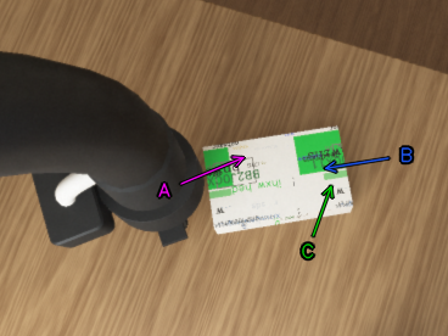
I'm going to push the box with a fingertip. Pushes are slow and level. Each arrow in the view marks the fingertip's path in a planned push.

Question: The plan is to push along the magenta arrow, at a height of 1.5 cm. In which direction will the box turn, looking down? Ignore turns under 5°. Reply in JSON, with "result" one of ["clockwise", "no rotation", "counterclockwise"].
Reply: {"result": "clockwise"}
